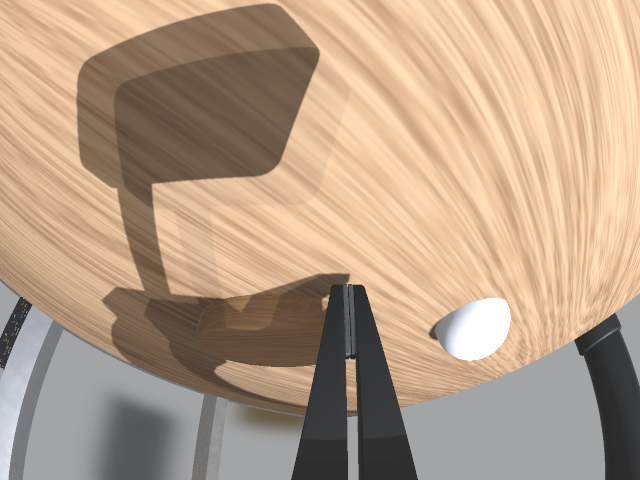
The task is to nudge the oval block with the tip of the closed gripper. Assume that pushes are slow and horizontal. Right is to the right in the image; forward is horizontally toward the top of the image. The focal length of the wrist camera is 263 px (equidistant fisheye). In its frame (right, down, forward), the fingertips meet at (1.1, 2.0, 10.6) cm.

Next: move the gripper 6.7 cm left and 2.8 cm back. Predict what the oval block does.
It slides, and turns counterclockwise by about 10° (seen from above).

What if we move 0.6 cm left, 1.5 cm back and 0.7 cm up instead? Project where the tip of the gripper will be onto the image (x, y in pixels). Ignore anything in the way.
(331, 320)

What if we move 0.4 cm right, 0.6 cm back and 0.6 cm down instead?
(353, 284)

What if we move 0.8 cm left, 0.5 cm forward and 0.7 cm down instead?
(326, 266)
